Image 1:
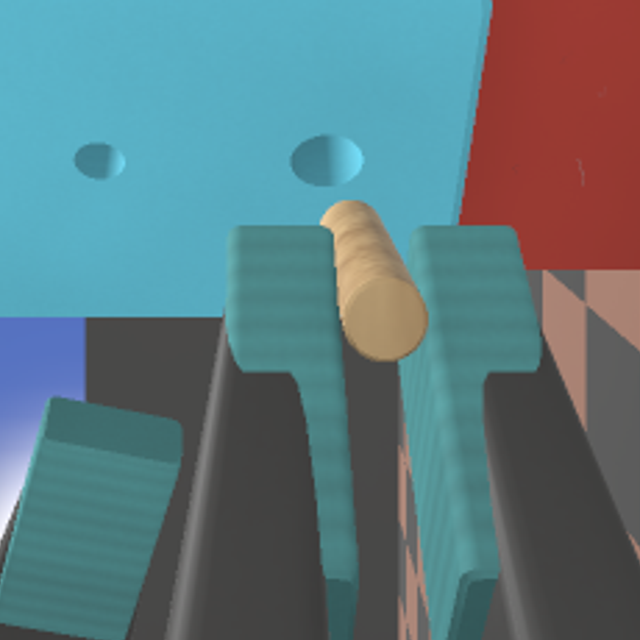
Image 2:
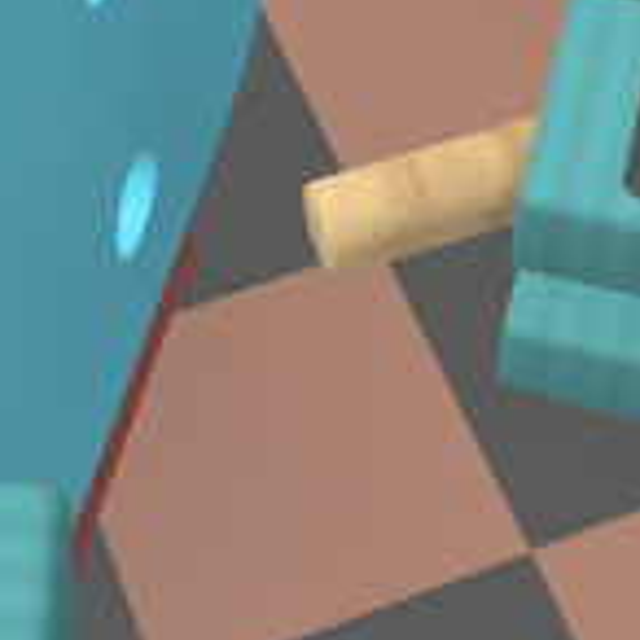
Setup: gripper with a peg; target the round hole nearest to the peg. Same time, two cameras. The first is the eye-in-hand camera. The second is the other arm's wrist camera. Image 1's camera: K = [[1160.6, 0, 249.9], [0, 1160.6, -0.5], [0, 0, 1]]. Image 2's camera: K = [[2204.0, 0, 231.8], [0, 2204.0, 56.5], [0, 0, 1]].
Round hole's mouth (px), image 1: (326, 161)
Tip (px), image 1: (350, 231)
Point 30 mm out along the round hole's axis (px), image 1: (342, 378)
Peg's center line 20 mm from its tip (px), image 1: (370, 281)
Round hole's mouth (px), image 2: (137, 201)
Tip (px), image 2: (317, 230)
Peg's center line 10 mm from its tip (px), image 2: (448, 192)
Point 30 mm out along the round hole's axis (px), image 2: (549, 296)
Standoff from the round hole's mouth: 12.8 mm
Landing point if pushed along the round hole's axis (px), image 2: (148, 192)
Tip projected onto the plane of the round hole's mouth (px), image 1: (343, 148)
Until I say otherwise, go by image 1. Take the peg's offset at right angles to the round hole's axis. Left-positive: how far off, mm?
-2.1 mm
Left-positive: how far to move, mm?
2.1 mm
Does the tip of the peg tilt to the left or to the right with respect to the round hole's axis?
Left
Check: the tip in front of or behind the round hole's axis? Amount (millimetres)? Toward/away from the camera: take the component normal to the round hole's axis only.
In front, 1.9 mm
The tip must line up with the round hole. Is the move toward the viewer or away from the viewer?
Away
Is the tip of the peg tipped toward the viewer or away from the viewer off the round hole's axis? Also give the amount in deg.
Away, 35 deg
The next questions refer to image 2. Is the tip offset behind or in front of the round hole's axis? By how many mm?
Behind, 2.7 mm
